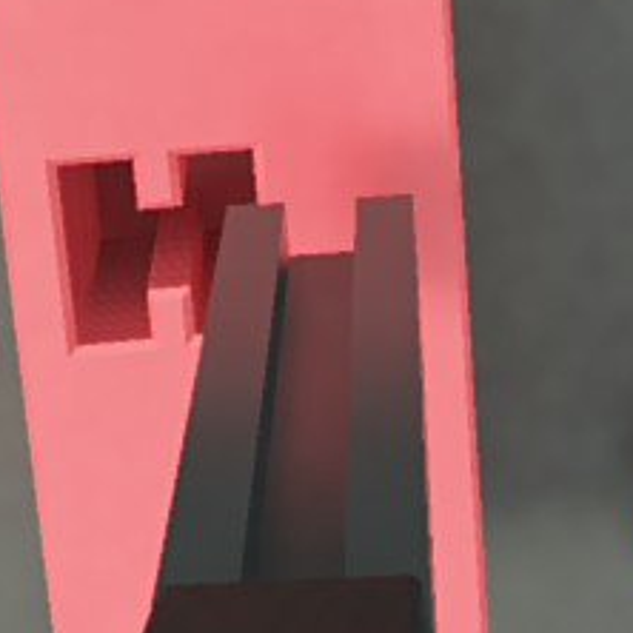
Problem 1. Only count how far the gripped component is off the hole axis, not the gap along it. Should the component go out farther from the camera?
Yes
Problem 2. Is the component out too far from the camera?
No
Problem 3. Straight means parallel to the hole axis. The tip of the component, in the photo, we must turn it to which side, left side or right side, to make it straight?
left
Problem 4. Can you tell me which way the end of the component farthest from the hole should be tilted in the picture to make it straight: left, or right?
Right
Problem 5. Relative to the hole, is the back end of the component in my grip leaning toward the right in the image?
No
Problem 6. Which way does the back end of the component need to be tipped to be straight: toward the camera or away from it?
The back end needs to be tipped toward the camera.
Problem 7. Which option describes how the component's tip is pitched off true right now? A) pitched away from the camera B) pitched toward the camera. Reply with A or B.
B
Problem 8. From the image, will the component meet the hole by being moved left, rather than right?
Yes
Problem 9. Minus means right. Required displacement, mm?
17.6 mm
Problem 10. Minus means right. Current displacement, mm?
-17.6 mm
